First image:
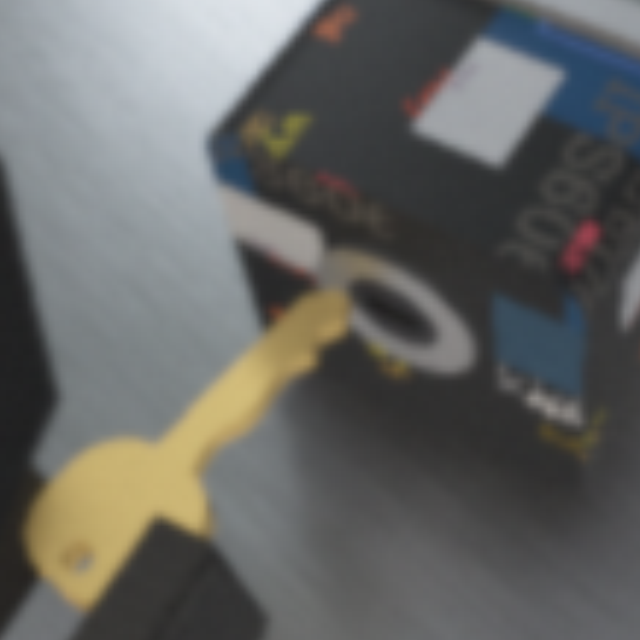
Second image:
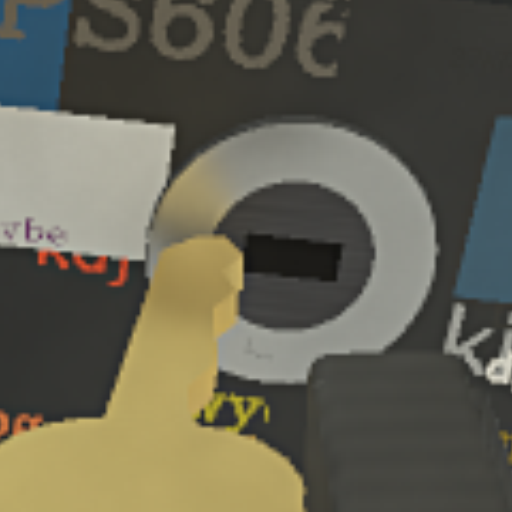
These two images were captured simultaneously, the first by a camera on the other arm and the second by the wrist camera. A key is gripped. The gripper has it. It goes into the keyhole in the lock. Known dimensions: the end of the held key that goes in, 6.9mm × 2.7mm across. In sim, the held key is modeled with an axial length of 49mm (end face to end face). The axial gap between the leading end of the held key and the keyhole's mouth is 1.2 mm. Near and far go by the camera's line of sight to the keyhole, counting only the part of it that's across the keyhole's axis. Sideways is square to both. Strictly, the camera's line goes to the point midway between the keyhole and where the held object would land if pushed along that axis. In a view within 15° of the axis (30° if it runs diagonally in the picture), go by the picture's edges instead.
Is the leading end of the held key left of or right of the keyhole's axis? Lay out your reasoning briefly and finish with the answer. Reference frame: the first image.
Leading end at (343, 298), keyhole at (393, 313)
Gap along the axis ≈ 1.2 mm
Pushed straight in, it lands at (349, 291)
Its miss has a component of 48.5 px left
Scale that way ≈ 8.22 px/mm
Offset = 48.5 / 8.22 = 5.9 mm
Answer: Left
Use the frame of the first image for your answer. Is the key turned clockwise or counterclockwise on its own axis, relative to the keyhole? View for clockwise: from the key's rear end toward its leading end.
Counterclockwise
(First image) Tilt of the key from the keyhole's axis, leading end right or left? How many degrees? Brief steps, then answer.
Leading end at (343, 298)
30 mm back along its center line: (173, 471)
If it were straight, that would be at (207, 493)
The difference has a component of 40.8 px left
At about 8.65 px/mm, that's 40.8 / 8.65 = 4.7 mm
Its rear end leans asin(4.7 / 30) = 9° that way, so its leading end points right
Answer: 9° right
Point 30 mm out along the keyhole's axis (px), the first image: (258, 510)
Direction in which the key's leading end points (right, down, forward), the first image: [0.59, -0.66, 0.46]
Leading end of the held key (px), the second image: (212, 252)
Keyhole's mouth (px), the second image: (291, 257)
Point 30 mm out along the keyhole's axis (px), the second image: (331, 466)
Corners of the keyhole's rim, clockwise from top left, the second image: (246, 232), (343, 243), (335, 282), (239, 271)
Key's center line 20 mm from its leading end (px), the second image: (176, 377)
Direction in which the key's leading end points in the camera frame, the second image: [0.16, -0.46, 0.87]
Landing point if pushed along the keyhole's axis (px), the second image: (211, 245)
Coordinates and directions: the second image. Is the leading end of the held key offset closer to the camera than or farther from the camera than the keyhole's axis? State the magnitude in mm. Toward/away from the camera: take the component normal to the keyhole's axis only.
2.1 mm closer
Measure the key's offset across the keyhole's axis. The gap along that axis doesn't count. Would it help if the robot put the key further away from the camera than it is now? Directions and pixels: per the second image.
Yes
